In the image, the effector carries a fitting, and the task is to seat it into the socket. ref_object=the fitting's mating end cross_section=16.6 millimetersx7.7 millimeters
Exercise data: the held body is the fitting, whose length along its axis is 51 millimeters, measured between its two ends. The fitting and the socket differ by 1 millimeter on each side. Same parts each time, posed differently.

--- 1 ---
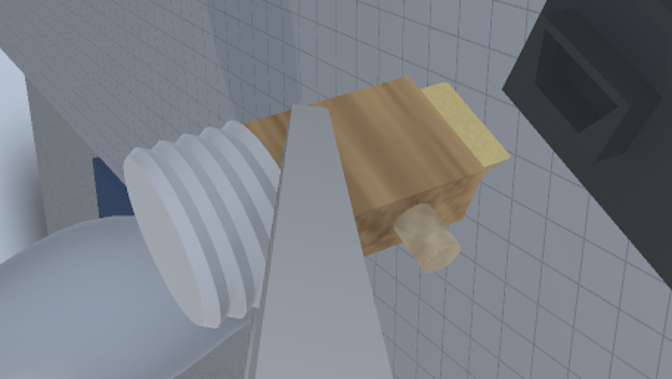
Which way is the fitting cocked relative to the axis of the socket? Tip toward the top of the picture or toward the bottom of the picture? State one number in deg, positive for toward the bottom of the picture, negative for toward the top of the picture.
-4

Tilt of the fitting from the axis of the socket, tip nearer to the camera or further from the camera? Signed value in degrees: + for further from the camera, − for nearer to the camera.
-1

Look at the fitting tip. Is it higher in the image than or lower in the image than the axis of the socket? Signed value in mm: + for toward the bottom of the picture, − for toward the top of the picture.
4
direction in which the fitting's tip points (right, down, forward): [0.88, -0.27, 0.40]
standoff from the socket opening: 23 mm

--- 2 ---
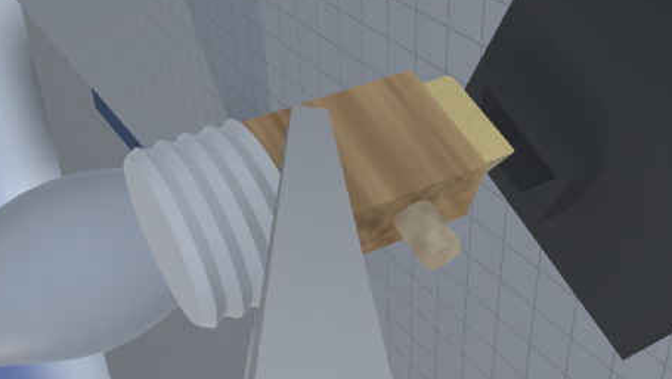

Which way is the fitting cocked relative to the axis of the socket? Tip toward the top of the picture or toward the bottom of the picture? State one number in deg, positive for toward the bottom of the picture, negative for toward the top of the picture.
2

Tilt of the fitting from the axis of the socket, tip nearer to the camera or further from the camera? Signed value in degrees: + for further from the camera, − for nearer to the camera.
-1

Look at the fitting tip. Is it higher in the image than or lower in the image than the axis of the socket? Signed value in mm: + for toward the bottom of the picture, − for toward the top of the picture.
-4
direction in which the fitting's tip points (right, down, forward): [0.89, -0.29, 0.35]
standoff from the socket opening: 7 mm

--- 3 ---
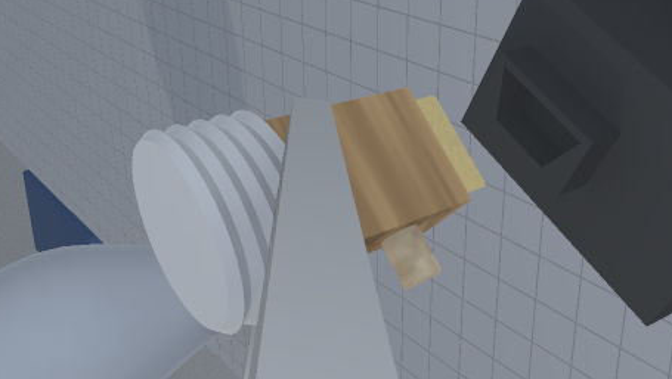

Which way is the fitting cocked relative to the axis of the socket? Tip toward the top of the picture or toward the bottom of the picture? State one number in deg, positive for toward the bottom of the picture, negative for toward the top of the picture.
1

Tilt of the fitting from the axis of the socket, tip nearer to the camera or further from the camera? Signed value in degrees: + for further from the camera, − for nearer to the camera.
7

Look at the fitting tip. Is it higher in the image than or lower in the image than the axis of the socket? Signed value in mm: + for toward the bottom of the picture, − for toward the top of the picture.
0
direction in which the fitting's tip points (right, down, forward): [0.78, -0.21, 0.59]
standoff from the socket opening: 19 mm

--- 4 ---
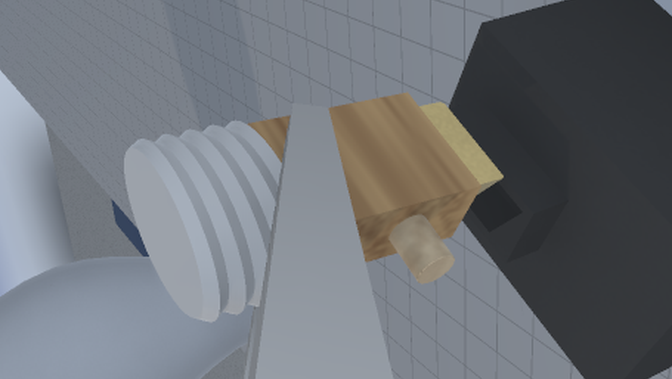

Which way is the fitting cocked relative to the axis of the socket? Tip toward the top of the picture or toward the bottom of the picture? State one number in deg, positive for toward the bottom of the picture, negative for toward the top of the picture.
4

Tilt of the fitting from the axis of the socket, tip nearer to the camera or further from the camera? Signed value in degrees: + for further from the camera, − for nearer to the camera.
5

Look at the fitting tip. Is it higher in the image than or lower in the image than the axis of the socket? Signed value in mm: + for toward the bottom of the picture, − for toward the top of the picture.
-5
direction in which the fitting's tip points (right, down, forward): [0.86, -0.19, 0.46]
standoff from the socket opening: 3 mm

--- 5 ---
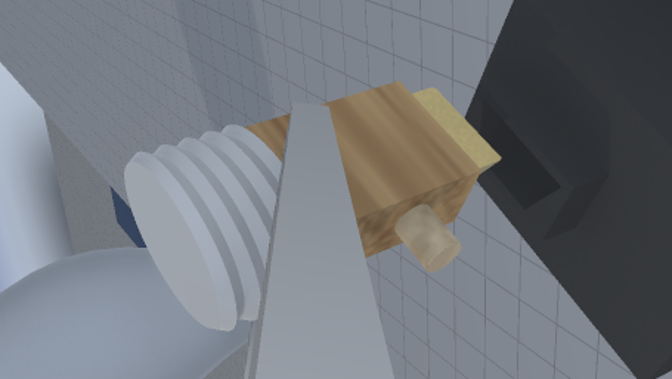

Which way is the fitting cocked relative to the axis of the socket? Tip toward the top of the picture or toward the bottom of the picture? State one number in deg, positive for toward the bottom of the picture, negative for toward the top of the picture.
-1

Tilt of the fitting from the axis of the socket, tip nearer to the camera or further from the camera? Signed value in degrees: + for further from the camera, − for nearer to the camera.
6

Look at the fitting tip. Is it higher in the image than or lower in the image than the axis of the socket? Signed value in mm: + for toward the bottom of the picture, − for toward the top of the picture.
-6
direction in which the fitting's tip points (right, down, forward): [0.83, -0.27, 0.49]
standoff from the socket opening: 5 mm

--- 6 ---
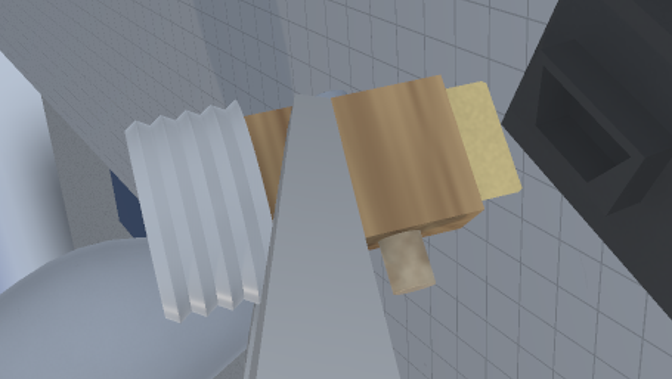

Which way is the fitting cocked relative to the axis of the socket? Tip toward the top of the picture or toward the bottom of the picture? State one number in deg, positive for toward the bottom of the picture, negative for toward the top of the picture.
6

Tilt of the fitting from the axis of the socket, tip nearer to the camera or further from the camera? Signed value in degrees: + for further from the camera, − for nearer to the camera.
-14

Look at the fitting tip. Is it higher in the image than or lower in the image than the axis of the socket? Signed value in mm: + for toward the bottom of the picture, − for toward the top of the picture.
-2
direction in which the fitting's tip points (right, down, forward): [0.97, -0.21, 0.15]
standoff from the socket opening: 12 mm

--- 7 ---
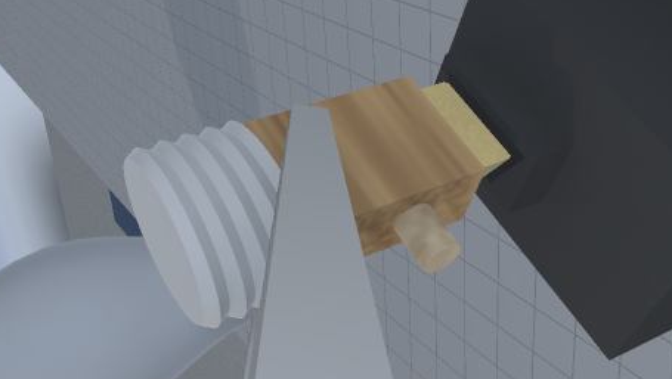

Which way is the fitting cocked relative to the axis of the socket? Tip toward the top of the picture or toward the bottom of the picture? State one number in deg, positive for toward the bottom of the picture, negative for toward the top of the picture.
0

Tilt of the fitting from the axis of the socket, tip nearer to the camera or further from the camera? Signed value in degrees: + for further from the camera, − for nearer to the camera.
0

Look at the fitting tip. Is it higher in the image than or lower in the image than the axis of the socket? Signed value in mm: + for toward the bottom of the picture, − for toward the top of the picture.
0
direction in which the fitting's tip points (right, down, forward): [0.88, -0.27, 0.40]
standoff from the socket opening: 1 mm

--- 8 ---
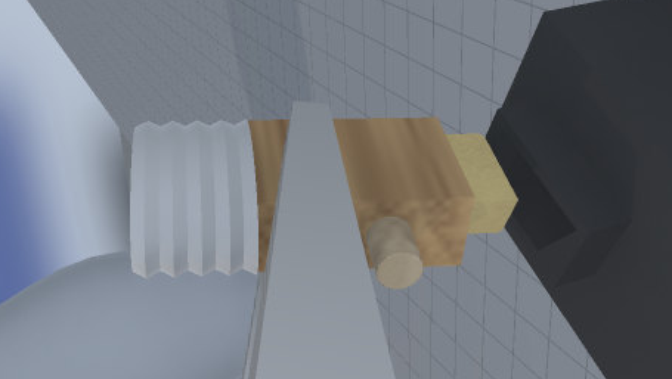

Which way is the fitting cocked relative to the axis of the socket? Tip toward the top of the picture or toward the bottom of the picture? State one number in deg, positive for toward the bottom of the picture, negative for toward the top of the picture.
13

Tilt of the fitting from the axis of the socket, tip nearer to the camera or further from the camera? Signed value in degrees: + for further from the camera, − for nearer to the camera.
-12

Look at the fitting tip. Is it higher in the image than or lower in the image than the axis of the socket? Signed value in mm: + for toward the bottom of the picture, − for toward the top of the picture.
-2
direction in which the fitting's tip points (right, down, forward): [0.99, -0.02, 0.10]
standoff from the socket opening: 3 mm
